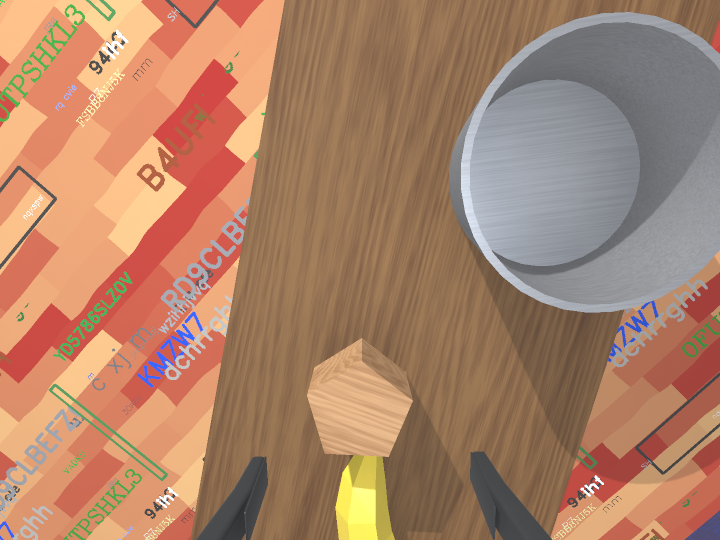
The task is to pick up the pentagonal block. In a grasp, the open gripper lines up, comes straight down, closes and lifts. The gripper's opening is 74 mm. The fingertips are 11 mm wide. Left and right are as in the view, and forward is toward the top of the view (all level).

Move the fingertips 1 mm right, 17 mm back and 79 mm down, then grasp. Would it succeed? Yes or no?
Yes

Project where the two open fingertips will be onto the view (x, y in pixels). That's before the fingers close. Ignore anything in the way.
[300, 410] and [436, 406]

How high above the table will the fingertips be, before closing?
16 mm

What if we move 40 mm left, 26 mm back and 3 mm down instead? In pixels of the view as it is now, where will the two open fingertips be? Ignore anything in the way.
[165, 526] and [359, 522]

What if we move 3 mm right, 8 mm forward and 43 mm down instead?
[291, 396] and [453, 392]

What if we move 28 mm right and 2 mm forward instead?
[344, 465] and [548, 460]

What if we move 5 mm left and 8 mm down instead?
[257, 458] and [451, 453]

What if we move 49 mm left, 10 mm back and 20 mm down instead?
[159, 462] and [338, 458]

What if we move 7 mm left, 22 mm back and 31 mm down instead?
[267, 472] and [435, 468]

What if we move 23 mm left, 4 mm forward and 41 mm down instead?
[236, 406] and [399, 402]

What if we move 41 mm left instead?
[154, 470] and [356, 465]
